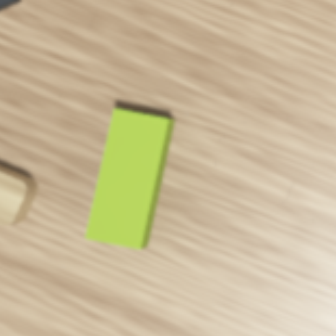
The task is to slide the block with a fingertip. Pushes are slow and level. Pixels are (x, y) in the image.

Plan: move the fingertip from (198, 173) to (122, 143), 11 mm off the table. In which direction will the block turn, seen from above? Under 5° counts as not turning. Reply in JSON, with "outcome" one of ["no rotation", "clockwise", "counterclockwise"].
{"outcome": "counterclockwise"}
